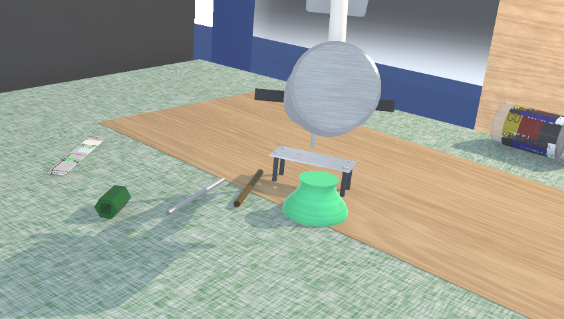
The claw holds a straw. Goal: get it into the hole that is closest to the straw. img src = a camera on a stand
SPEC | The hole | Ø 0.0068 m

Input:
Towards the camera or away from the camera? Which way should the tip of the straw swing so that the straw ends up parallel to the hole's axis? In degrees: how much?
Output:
Unclear from this view: somewhere between 19° towards and 35° away. I'd look again from closer, or from another side.
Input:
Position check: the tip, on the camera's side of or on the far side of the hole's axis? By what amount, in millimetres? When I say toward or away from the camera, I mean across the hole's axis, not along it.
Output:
Unclear from this view: probably between 8.0 mm to the camera's side and 5.0 mm to the far side. A closer look or another angle would help.
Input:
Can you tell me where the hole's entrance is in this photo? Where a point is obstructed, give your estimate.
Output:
(314, 156)
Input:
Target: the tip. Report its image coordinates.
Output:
(312, 147)
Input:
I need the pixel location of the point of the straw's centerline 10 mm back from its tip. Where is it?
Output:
(313, 138)
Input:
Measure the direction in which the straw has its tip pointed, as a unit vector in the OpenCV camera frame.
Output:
[-0.07, 0.93, 0.35]
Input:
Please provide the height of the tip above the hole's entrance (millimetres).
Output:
10.8 mm
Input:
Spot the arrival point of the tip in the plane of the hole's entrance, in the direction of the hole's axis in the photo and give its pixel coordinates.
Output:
(311, 157)
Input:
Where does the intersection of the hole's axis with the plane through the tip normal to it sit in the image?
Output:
(315, 147)
